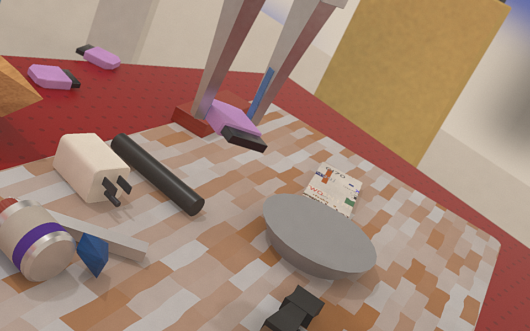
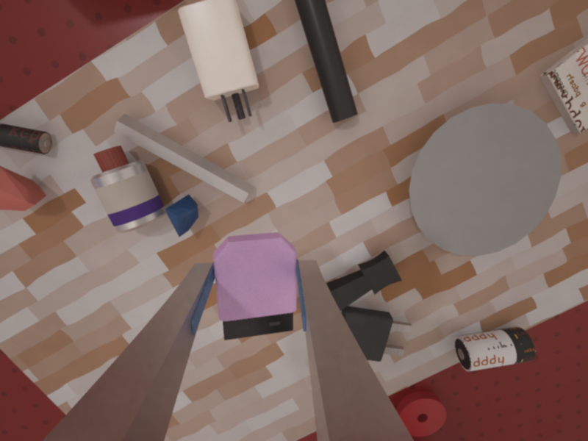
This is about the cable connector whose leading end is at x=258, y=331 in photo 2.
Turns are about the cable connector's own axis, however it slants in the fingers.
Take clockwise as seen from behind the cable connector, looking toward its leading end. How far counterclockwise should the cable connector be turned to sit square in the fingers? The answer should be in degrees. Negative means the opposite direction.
-9.6

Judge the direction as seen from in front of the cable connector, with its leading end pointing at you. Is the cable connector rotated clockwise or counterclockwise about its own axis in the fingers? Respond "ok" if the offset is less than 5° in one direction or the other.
Clockwise

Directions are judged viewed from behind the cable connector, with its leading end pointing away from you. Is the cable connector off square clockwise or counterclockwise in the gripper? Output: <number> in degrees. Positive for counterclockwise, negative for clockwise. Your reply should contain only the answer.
9.6

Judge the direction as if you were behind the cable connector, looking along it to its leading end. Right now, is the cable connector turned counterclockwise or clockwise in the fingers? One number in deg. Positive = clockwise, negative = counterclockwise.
-9.6
